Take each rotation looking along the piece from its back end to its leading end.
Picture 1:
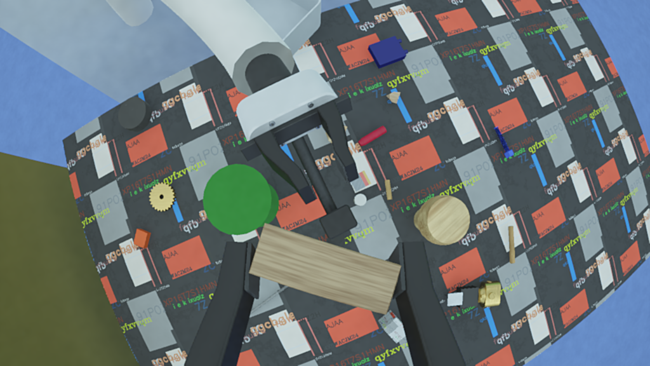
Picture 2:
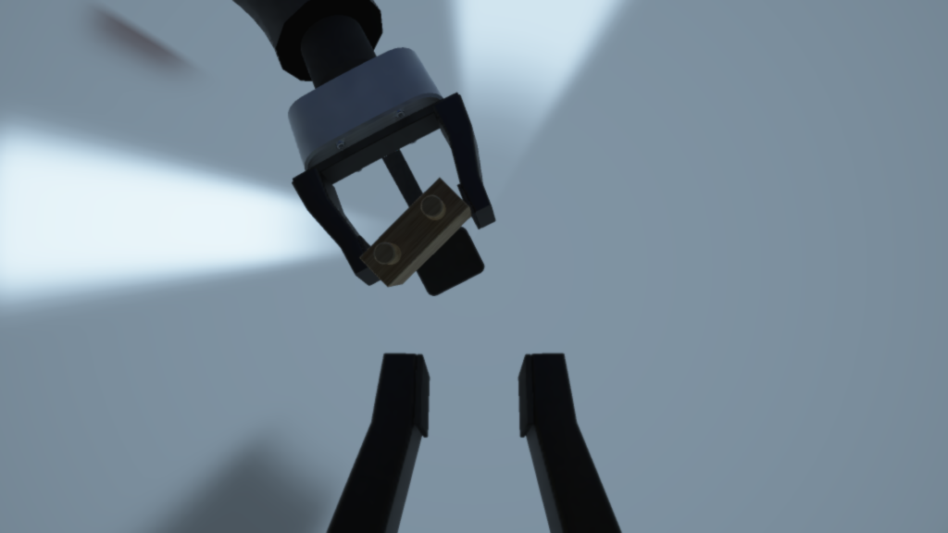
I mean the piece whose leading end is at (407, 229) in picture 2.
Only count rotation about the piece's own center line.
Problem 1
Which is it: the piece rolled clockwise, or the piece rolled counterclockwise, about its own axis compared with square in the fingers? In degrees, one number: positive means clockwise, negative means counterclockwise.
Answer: 17
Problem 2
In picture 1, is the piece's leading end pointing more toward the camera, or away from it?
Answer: away
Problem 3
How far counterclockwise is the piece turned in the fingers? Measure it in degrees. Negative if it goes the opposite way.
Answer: -17
